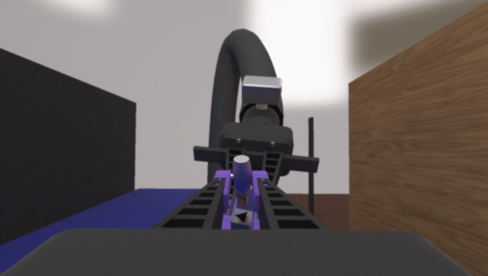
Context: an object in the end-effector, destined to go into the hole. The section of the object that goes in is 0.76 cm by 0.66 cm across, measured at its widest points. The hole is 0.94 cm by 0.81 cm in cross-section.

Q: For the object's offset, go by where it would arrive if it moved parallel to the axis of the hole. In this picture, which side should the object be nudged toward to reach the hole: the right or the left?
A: It should be nudged toward the left.
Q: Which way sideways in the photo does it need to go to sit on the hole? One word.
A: left
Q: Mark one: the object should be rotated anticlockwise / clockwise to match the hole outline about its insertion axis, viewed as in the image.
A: clockwise
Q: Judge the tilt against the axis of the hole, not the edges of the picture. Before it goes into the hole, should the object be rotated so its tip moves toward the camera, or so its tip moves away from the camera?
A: It should be rotated so its tip moves toward the camera.
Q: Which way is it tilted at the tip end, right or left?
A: right
